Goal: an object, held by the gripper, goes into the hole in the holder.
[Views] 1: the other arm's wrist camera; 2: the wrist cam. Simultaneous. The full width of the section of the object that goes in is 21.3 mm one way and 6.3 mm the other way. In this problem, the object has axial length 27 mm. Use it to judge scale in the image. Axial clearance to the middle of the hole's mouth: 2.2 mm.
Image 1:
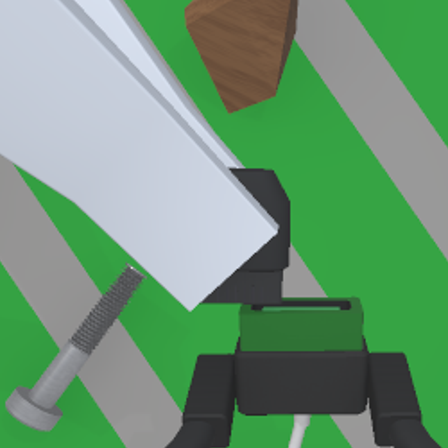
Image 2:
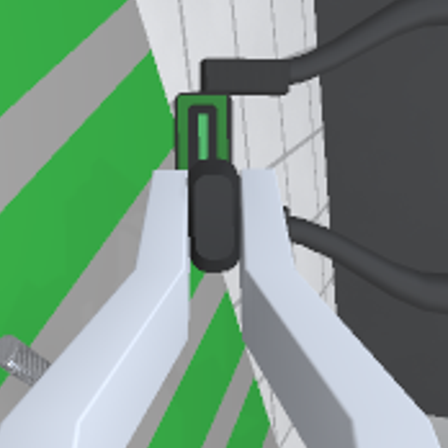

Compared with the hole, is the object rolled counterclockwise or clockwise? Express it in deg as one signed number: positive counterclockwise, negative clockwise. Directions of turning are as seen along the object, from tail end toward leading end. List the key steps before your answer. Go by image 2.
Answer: Across its leading end, its midline runs from (201, 212) to (228, 211)
Matched to the hole, that would run from (201, 211) to (228, 211)
So it's rolled about 1° counterclockwise
=> 1
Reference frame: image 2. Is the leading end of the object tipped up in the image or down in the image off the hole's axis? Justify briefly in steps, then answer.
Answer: Leading end at (214, 211)
20 mm back along its center line: (214, 215)
If it were straight, that would be at (214, 218)
The difference has a component of 3.2 px up in the image
At about 4.72 px/mm, that's 3.2 / 4.72 = 0.7 mm
Its tail end leans asin(0.7 / 20) = 2° that way, so its leading end points down in the image
=> Down
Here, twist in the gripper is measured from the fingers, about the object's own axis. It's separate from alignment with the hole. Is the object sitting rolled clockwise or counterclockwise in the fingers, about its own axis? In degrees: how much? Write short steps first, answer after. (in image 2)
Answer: Across its leading end, its midline runs from (201, 212) to (228, 211)
Square in the fingers, that would run from (201, 211) to (228, 211)
So it's rolled about 1° counterclockwise
=> Counterclockwise, 1°
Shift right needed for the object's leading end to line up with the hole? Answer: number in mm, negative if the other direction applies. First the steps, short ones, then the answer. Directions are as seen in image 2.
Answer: Leading end at (214, 211), hole at (202, 150)
Gap along the axis ≈ 2.2 mm
Pushed straight in, it lands at (214, 211)
Its miss has a component of 11.9 px right
Scale that way ≈ 4.14 px/mm
Offset = 11.9 / 4.14 = 2.9 mm
=> -2.9
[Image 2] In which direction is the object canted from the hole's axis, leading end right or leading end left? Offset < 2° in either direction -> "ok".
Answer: ok
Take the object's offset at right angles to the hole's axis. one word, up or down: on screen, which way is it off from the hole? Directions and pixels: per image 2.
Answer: down
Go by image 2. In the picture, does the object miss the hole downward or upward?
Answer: It misses downward in the picture.
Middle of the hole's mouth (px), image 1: (301, 305)
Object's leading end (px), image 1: (232, 299)
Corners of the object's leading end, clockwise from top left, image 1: (185, 294), (282, 296), (282, 305), (180, 303)
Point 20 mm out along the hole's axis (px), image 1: (300, 212)
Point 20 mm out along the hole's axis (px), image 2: (201, 149)
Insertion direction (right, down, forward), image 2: [-0.01, -0.04, 1.00]
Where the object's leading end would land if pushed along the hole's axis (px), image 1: (233, 309)
